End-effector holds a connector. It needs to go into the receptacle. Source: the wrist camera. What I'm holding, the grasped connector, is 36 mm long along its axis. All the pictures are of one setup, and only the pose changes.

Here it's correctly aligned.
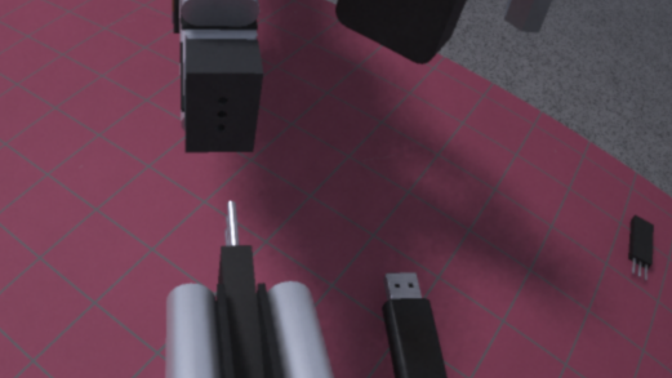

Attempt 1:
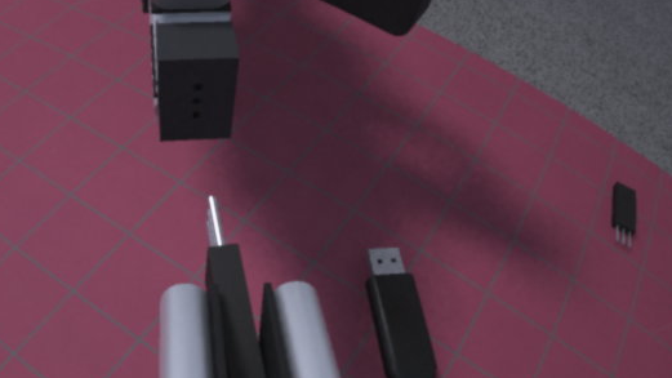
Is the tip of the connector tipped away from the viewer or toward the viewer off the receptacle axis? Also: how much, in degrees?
toward, 4°
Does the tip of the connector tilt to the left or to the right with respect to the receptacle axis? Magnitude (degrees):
left, 3°
